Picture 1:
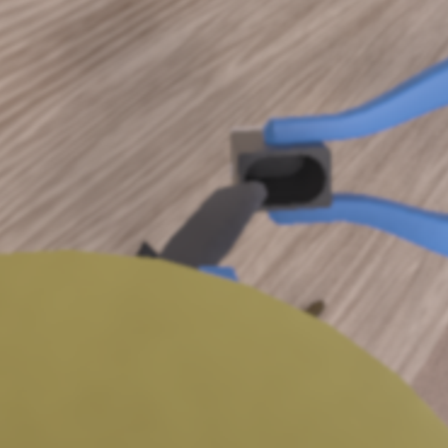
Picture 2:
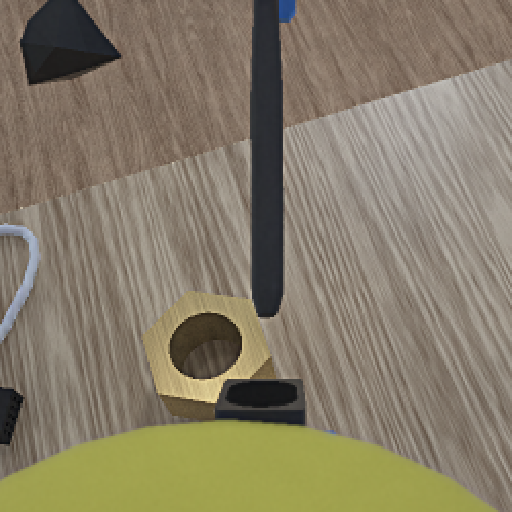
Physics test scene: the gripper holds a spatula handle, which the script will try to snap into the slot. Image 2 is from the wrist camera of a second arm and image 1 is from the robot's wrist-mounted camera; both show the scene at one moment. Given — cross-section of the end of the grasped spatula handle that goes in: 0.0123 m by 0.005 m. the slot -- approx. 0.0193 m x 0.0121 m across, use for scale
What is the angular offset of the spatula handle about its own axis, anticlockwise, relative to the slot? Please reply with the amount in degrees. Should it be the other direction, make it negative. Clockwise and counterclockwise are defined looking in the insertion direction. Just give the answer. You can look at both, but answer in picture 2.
9
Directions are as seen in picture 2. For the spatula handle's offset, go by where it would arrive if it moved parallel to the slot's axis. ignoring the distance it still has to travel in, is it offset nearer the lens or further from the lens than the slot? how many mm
further from the lens, 10.9 mm
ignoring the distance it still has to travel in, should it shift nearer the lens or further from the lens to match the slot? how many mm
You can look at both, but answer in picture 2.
nearer the lens, 10.9 mm
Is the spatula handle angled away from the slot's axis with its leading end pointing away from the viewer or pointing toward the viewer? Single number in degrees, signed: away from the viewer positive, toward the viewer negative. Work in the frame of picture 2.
-14
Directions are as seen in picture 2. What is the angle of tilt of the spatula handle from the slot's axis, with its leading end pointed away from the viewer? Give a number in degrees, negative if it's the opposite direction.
-14
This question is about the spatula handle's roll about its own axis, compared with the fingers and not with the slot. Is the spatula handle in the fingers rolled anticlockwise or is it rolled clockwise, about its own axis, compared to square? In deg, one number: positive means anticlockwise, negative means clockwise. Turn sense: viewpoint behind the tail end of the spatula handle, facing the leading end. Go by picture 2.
16
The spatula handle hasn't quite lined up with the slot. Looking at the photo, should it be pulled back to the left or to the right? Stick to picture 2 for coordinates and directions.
It should be pulled back to the left.
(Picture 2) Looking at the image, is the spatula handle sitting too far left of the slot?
No
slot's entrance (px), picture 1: (285, 180)
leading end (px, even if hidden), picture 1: (241, 191)
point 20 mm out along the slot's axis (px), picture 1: (296, 199)
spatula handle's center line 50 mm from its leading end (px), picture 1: (187, 260)
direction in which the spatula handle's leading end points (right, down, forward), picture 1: [0.30, -0.25, 0.92]
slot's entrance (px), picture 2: (262, 392)
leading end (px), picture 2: (267, 315)
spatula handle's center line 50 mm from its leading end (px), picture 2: (265, 49)
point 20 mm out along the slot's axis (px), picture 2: (261, 276)
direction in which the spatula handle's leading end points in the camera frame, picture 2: [0.01, 1.00, -0.04]
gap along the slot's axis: 12.0 mm
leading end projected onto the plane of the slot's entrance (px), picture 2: (267, 379)
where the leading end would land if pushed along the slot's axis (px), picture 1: (238, 180)
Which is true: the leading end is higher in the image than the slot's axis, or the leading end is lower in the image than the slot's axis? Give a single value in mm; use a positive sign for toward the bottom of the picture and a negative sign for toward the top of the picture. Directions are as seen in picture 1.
0.2
